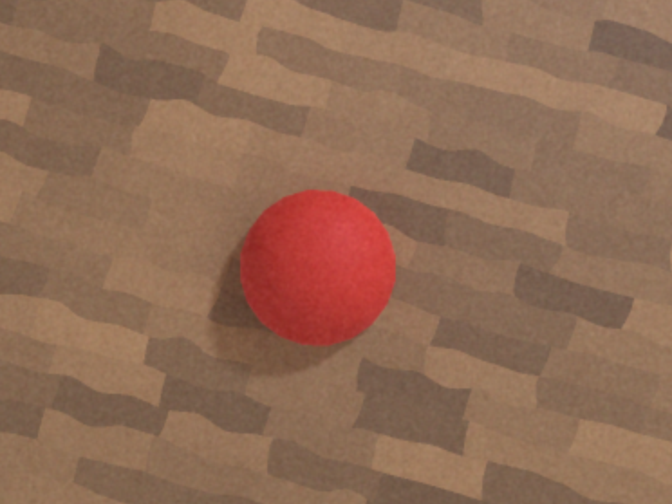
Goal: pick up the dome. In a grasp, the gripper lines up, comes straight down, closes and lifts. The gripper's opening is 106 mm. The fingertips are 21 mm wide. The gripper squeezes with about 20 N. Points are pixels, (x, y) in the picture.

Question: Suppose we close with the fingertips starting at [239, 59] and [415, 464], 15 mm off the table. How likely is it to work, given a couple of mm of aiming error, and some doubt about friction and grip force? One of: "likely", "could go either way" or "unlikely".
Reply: unlikely
